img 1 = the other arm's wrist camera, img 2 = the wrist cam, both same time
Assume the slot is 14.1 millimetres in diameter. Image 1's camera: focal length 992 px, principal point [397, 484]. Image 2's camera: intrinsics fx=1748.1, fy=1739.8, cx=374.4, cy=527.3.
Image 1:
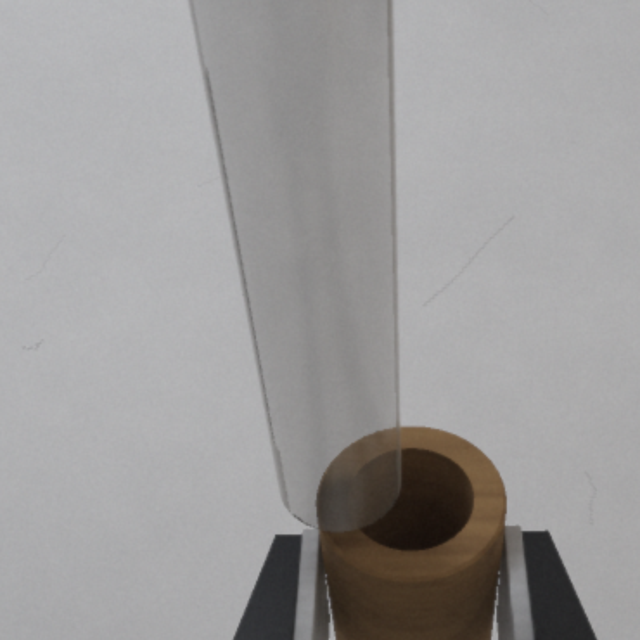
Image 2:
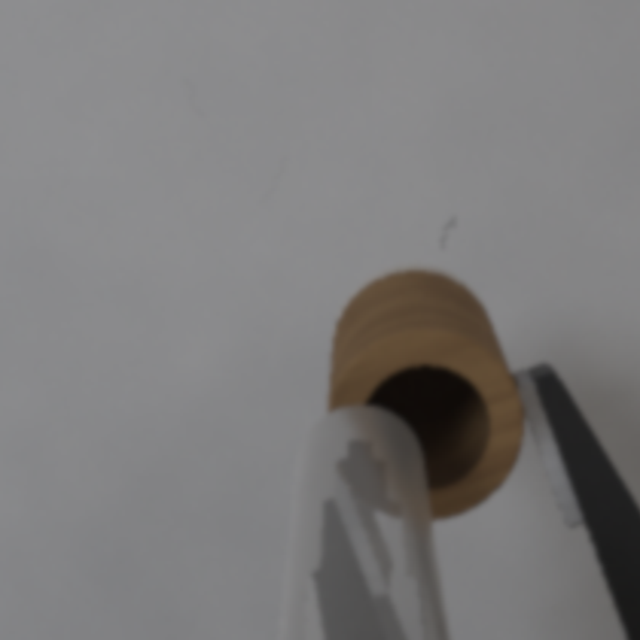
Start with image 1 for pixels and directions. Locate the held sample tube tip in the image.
[340, 486]
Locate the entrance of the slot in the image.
[411, 497]
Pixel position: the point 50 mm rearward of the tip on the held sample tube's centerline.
[297, 52]
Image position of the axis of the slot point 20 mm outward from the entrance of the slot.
[409, 375]
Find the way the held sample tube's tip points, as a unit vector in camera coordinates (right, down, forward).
[0.01, 0.59, 0.81]
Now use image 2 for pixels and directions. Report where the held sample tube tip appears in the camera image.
[360, 463]
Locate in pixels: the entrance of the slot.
[425, 428]
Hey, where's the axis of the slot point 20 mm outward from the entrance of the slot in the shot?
[432, 479]
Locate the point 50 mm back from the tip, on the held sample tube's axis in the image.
[364, 631]
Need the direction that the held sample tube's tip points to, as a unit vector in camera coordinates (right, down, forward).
[-0.02, -0.30, 0.95]
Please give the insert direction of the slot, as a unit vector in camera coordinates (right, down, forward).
[-0.01, -0.30, 0.95]
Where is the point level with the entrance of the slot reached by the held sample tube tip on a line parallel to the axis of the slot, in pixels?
[360, 456]
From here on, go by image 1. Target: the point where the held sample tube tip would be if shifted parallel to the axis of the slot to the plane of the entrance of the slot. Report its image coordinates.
[342, 501]
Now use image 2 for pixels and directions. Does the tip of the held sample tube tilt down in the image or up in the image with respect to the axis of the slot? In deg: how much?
0°
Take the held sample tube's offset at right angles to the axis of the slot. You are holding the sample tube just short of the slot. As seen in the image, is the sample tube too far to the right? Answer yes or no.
No
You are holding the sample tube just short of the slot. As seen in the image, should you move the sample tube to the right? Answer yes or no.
Yes
